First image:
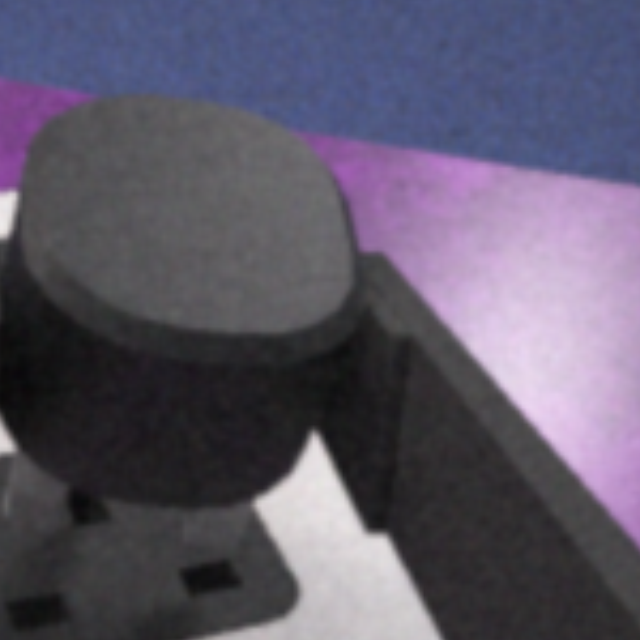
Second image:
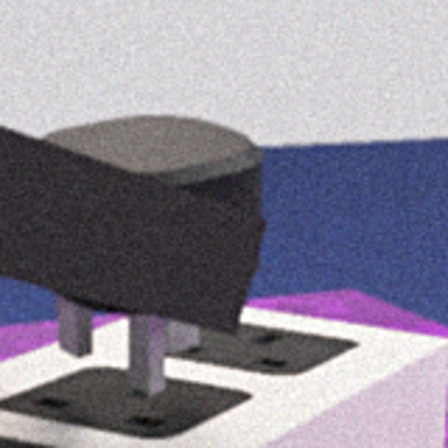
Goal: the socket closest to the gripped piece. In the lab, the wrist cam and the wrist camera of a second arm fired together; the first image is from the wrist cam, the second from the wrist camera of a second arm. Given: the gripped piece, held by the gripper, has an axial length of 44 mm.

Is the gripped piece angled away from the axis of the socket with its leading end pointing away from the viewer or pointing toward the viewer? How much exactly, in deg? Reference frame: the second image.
away, 9 degrees
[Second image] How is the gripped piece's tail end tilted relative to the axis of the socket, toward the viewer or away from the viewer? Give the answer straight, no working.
toward
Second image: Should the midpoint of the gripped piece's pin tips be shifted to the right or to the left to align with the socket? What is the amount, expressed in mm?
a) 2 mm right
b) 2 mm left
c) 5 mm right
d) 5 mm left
d
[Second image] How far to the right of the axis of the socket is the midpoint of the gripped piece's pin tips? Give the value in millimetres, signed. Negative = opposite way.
+5
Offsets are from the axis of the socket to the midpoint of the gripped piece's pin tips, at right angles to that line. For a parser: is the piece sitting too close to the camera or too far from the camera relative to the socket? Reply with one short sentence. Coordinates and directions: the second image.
It is too far from the camera.
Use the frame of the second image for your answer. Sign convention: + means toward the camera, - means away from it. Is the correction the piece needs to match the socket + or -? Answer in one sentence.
The correction is +.
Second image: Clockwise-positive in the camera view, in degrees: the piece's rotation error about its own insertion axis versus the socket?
16°
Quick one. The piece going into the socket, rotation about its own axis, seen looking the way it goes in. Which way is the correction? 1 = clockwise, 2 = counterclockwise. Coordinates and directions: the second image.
2
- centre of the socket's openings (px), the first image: [101, 541]
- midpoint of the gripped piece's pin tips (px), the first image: [117, 470]
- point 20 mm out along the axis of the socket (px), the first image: [114, 426]
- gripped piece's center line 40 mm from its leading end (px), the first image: [189, 233]
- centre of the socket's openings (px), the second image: [125, 399]
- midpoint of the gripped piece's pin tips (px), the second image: [148, 358]
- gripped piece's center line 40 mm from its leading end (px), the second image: [145, 164]
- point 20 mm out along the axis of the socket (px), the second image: [123, 302]
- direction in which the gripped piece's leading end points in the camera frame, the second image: [-0.06, 0.89, 0.45]
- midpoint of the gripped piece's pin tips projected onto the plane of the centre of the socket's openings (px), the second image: [149, 396]
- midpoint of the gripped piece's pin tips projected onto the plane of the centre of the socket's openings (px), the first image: [112, 514]
